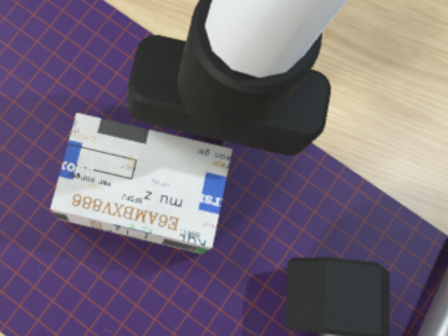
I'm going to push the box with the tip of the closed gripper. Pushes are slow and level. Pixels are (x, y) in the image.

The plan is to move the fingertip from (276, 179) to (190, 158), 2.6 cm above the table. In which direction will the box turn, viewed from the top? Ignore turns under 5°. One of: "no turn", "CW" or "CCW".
CCW

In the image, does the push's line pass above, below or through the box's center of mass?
Above it

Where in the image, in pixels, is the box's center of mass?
(141, 185)

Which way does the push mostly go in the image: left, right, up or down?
left
